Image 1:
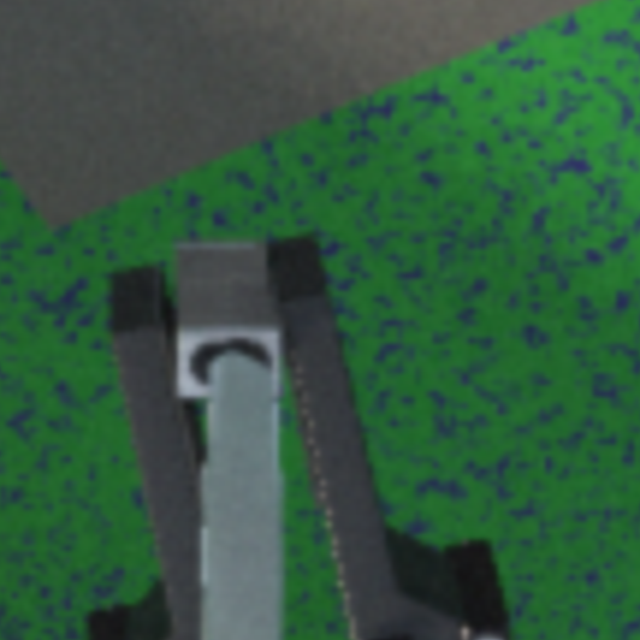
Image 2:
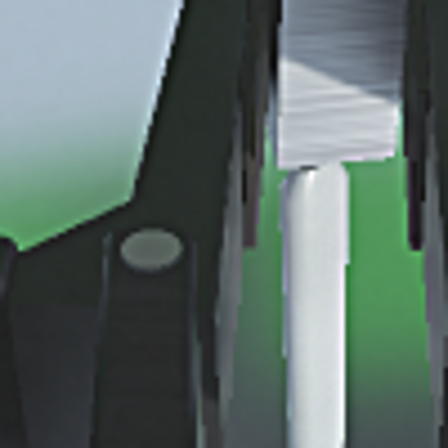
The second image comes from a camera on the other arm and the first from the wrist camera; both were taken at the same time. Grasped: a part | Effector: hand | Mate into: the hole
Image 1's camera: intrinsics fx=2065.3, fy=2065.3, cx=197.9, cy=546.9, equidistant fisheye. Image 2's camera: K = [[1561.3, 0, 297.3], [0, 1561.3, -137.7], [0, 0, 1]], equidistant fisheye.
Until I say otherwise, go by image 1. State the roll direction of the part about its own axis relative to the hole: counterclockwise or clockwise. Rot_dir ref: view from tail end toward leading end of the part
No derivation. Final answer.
clockwise
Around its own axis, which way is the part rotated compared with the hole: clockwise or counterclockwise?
clockwise
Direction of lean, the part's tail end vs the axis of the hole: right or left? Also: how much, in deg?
left, 2°
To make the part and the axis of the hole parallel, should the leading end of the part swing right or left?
left
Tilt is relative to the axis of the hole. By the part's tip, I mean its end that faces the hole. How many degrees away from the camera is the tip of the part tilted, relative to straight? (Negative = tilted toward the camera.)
2°
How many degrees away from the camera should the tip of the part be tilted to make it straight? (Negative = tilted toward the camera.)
-2°
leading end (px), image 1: (243, 367)
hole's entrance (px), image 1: (230, 364)
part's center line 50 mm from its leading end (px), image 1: (243, 517)
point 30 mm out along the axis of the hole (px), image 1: (241, 453)
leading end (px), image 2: (313, 159)
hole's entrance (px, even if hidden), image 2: (328, 137)
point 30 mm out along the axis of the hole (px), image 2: (319, 304)
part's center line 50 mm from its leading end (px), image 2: (316, 398)
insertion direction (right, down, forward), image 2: [0.03, -0.84, -0.55]
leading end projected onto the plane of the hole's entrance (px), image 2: (314, 130)
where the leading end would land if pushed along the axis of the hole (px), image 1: (241, 354)
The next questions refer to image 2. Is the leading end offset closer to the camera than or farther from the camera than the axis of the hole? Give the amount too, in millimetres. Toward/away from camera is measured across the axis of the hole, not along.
farther, 1 mm
